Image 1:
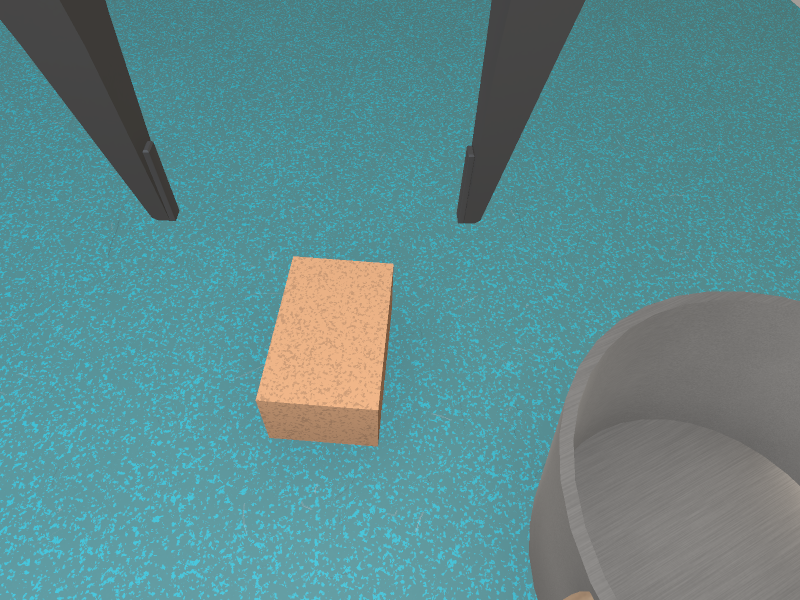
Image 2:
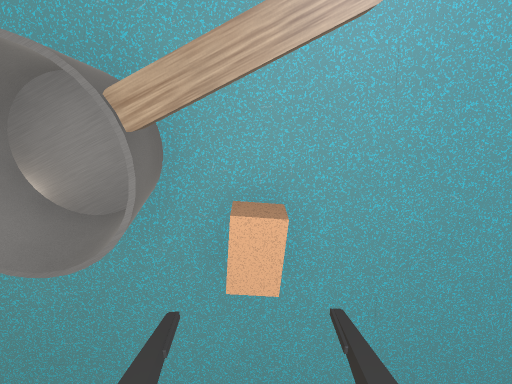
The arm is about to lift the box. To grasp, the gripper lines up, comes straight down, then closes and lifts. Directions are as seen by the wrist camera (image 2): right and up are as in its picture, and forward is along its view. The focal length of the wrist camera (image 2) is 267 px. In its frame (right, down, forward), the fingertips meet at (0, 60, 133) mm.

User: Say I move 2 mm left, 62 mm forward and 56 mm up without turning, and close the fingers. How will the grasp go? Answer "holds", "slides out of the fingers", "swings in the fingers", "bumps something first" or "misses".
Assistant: misses
